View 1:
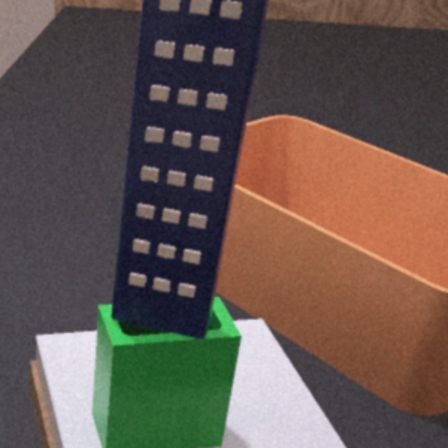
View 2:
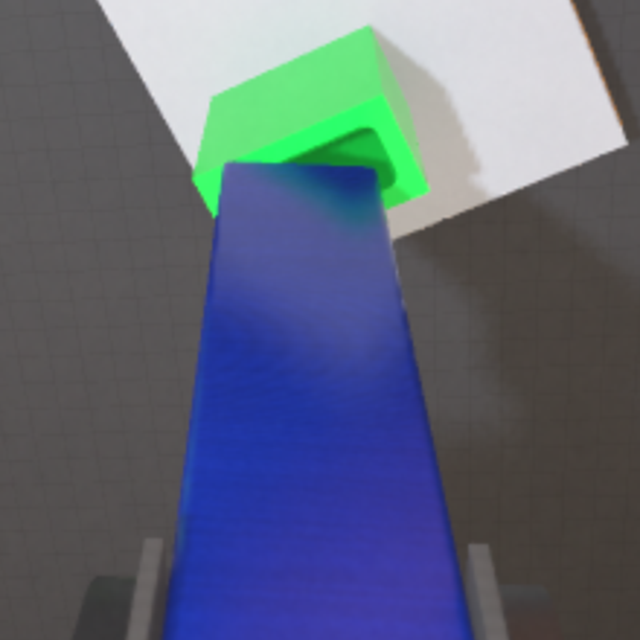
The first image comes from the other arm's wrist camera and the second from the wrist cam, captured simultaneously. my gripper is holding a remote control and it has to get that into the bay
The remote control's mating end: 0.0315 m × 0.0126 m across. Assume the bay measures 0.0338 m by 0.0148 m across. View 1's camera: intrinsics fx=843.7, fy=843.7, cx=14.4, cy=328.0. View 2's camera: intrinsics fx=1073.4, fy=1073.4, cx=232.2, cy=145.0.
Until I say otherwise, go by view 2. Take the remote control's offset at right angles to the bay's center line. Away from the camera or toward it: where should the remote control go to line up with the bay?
Toward it

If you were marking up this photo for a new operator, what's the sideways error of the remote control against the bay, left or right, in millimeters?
Left, 2 mm

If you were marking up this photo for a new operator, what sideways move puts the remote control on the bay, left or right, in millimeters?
Right, 2 mm

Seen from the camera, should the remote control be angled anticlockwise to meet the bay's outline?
Yes

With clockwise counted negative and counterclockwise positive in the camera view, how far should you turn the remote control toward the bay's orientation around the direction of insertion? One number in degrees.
+29°
